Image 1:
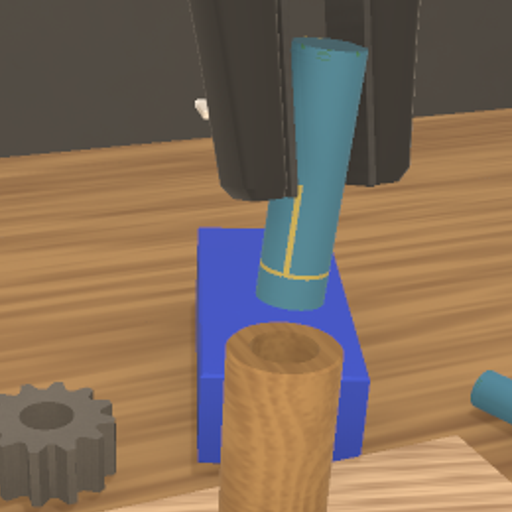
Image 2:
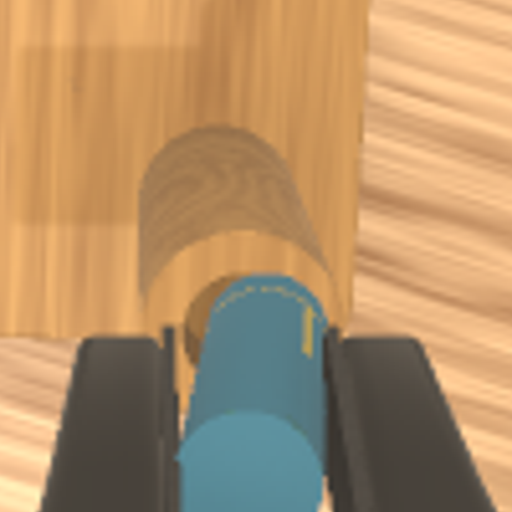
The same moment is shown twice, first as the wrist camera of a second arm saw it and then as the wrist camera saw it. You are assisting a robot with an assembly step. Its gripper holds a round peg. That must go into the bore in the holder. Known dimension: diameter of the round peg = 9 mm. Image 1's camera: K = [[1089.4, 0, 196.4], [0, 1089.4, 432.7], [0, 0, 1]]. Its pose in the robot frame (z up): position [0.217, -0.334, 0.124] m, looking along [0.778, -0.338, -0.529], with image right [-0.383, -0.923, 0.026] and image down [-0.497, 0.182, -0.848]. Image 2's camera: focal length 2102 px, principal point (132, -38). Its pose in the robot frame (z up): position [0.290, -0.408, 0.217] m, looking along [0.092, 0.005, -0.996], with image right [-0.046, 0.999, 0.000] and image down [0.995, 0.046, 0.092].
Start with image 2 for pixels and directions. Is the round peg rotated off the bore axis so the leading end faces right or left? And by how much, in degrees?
right, 6.0°

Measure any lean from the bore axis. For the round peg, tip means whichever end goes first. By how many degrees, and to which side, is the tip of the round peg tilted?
6.0° to the right

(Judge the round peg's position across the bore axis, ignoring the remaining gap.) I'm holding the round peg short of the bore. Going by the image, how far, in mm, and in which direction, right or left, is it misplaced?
1.9 mm, right

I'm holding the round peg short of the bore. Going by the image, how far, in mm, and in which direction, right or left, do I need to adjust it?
1.9 mm, left

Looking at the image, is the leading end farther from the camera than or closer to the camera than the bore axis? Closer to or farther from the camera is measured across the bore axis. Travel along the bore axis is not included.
closer

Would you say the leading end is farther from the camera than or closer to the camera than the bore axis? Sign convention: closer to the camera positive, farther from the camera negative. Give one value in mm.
2.2
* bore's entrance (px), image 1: (284, 347)
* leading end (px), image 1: (289, 297)
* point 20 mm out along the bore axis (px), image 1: (295, 206)
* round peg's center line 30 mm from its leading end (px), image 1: (328, 57)
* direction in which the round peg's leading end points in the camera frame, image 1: [-0.11, 0.87, 0.47]
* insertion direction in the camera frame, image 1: [-0.03, 0.85, 0.53]
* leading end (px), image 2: (268, 332)
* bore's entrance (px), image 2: (243, 333)
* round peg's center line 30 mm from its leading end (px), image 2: (248, 475)
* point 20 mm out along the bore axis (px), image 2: (258, 411)
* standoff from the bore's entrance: 8.7 mm
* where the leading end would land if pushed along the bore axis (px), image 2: (260, 302)
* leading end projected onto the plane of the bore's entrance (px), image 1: (284, 356)

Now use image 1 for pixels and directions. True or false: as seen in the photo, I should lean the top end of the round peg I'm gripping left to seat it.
True

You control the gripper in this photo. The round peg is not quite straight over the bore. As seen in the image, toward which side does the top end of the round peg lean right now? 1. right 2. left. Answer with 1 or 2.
1

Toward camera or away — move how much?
2.8 mm away from the camera.

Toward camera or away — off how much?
2.8 mm toward the camera.
